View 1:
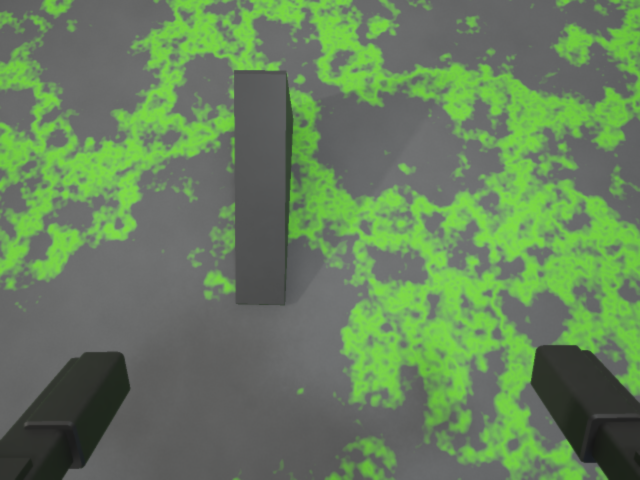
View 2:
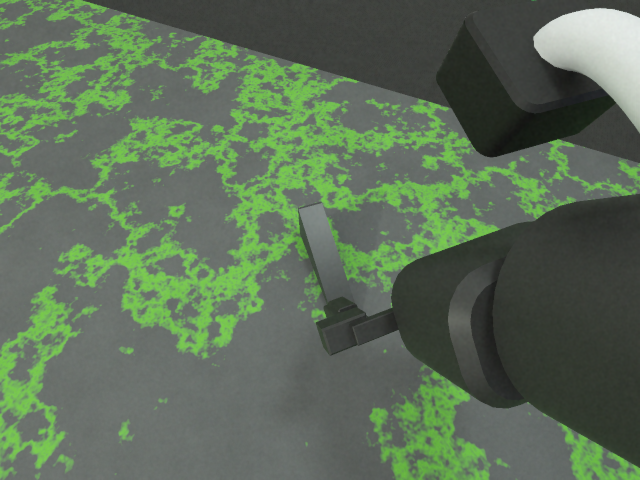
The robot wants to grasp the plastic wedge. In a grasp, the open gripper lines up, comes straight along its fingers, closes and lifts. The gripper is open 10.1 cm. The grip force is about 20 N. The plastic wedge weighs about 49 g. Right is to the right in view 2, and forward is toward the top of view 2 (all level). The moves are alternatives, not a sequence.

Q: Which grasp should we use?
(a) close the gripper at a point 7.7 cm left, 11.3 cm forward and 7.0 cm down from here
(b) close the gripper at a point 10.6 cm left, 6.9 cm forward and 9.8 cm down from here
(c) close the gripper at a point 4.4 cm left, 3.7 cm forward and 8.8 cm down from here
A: (a)
